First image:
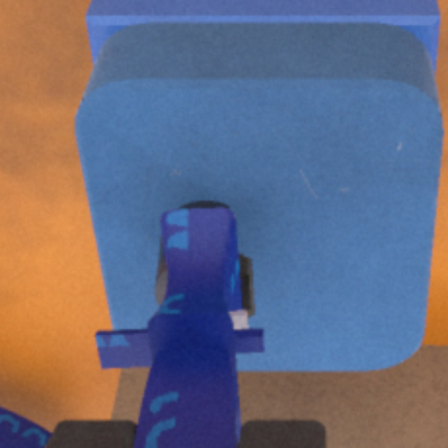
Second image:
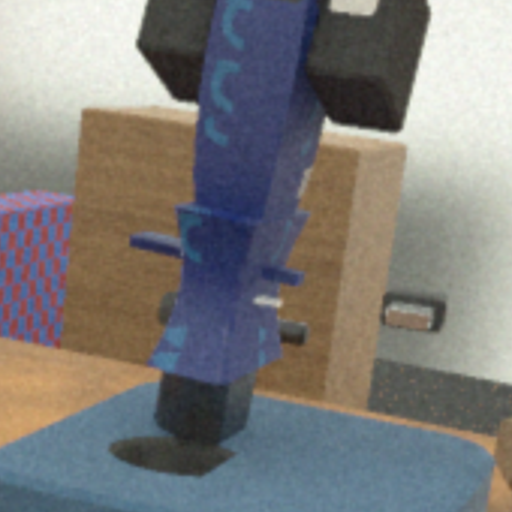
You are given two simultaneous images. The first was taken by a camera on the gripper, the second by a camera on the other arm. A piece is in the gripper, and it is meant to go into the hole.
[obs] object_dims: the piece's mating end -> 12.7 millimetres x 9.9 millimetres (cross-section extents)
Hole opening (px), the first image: [219, 287]
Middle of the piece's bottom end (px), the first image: [206, 232]
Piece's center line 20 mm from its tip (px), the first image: [199, 341]
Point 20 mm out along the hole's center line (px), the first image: [205, 398]
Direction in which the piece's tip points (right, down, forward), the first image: [-0.06, -0.56, 0.82]
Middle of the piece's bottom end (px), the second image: [204, 430]
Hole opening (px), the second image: [178, 455]
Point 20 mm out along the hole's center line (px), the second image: [198, 280]
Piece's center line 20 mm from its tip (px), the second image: [235, 266]
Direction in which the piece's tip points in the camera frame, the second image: [-0.18, 0.92, 0.34]
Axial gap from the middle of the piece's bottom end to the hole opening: 0.4 mm
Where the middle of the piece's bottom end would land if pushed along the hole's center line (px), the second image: [204, 433]
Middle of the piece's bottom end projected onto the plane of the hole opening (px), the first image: [206, 230]

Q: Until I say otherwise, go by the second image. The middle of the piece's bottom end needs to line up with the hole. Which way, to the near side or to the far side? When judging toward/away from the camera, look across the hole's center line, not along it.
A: Near side

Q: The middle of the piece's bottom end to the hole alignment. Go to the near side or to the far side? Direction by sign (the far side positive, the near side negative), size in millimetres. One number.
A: -11.4

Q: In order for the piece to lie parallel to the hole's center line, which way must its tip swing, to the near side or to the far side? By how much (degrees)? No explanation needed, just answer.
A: 0°

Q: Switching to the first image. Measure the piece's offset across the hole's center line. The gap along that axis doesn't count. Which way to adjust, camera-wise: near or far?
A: Far.

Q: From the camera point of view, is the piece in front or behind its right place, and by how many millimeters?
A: In front, 11.4 mm
